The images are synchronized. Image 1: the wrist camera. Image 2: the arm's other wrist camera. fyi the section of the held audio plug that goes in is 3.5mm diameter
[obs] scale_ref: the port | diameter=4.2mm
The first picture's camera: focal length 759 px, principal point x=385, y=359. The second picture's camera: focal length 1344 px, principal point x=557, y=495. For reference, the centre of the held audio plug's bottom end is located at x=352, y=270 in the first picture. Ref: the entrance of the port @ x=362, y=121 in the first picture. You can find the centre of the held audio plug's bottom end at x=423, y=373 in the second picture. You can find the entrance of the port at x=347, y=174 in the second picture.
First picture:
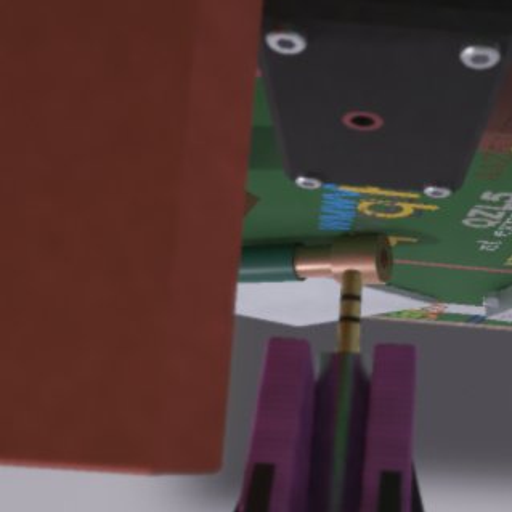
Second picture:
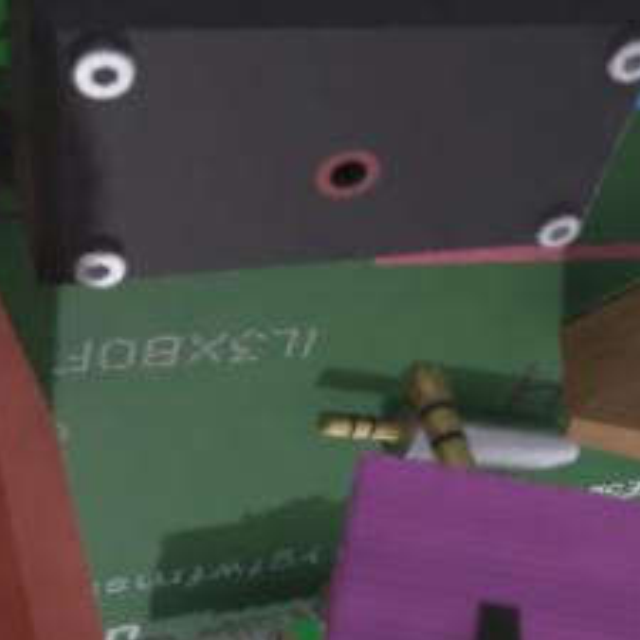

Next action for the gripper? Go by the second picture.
It's lined up and straight, so guide it straight in.
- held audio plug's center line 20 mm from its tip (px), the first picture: x=344, y=394
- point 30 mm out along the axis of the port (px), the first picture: x=350, y=297
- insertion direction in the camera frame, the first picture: [0.06, -0.99, 0.13]
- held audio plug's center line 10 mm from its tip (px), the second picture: x=455, y=461
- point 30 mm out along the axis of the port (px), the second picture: x=436, y=411
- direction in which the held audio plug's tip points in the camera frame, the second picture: [-0.34, -0.85, 0.41]
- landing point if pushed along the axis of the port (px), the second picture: x=348, y=174
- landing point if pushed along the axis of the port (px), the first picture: x=362, y=121
